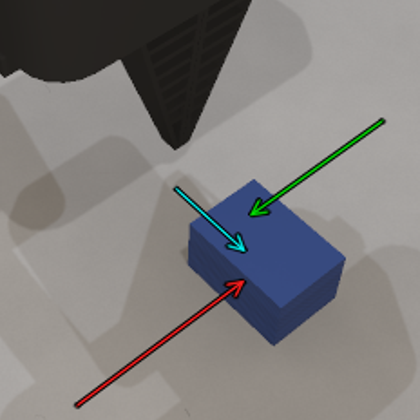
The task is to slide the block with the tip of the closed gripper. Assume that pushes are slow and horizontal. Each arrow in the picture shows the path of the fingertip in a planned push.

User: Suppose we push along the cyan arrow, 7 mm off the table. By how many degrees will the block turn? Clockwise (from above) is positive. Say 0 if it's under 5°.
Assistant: 0
